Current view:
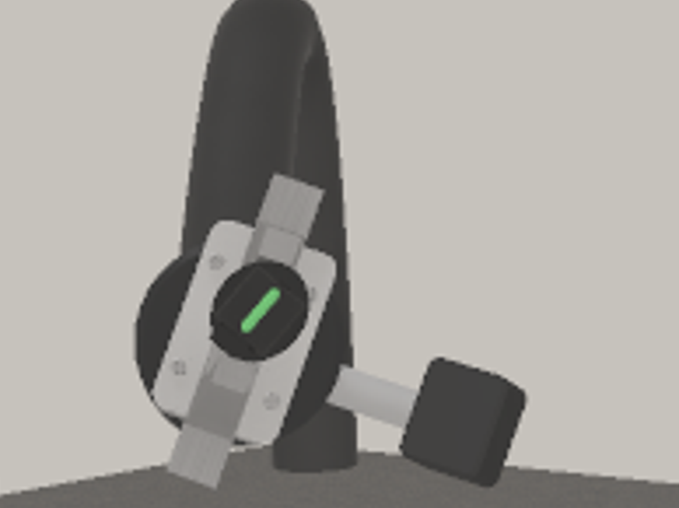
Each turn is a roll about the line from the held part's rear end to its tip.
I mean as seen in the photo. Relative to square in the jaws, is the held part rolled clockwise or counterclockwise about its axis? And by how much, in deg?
20° clockwise

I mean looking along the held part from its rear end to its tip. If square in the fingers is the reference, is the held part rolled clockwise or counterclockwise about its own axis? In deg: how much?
20° counterclockwise

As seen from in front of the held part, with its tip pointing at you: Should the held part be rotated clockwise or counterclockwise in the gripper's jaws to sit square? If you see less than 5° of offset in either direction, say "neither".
Counterclockwise

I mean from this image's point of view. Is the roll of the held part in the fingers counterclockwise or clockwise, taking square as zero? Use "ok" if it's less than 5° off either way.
Clockwise
